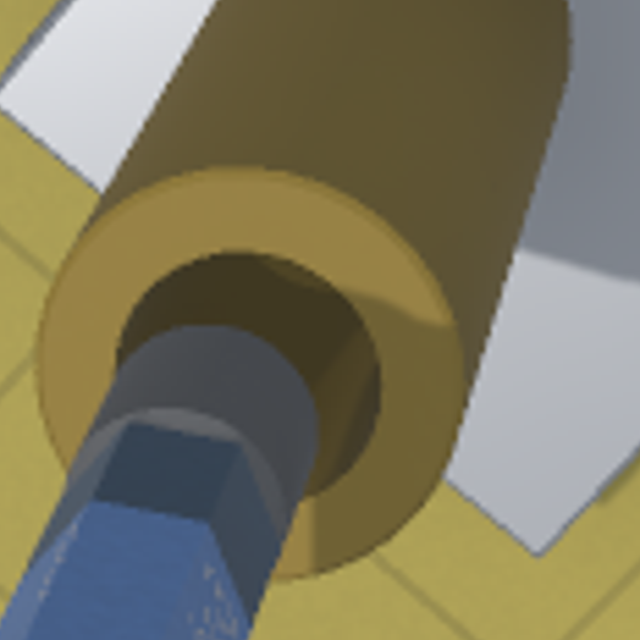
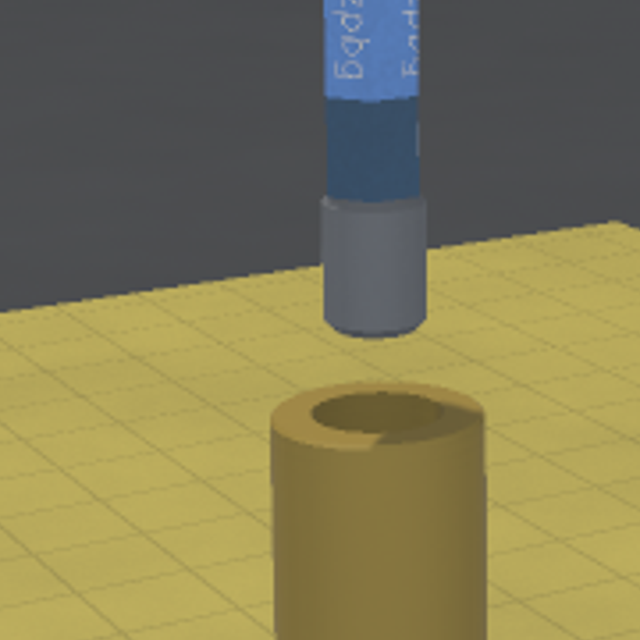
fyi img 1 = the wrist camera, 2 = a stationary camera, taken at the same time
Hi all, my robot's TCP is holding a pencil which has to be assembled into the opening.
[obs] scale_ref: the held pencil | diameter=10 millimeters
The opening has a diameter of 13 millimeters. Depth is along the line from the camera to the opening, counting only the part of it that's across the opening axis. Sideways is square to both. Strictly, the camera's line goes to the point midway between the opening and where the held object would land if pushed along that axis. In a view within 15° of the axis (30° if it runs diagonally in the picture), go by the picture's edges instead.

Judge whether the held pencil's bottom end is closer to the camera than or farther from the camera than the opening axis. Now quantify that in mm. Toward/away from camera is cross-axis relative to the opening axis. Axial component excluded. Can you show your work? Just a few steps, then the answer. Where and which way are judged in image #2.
Image #2: leading end at (375,327), opening at (377,412)
Image #1: leading end at (213,420), opening at (247,382)
Let g be the gap along the axis, d the offset away from image #2's camera, and s the offset to the right in image #2
s ≈ 0.0 mm
In image #2 it looks 8.1 mm out along the axis: 0.95 g + 0.3 d = 8.1
In image #1 it looks 2.3 mm out along the axis: 0.35 g - 0.66 d - 0.66 s = 2.3
Solving: g = 8.2 mm, d = 0.9 mm
Final answer: farther, 0.9 mm

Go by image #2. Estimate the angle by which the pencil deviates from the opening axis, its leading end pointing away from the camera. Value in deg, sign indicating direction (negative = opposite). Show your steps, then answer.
If it were straight, the pencil would be seen about 74° from end-on
It's seen about 74° from end-on
Its back end leans 74 - 74 = 0°
Final answer: 0
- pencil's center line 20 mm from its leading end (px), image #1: (146,578)
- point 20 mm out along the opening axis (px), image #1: (183,528)
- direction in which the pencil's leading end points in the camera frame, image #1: [0.10, -0.45, 0.89]
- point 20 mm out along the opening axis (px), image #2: (374,210)
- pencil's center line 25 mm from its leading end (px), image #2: (372,72)
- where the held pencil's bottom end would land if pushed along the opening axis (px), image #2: (377,408)
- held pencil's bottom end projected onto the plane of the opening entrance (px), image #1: (239,364)

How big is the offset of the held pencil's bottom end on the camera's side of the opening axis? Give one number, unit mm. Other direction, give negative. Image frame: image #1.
+0.7
